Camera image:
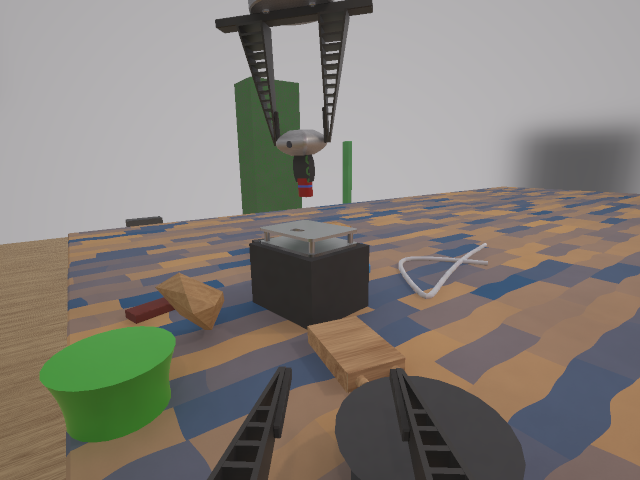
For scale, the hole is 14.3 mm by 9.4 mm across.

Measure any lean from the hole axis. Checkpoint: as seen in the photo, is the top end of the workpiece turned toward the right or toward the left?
left

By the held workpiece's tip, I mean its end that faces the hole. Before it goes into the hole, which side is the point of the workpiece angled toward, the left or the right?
It's angled toward the right.

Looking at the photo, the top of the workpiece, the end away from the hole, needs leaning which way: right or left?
right

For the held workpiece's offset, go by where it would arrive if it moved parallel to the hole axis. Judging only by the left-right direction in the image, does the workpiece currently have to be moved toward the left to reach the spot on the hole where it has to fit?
Yes

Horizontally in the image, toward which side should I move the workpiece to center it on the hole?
The left.
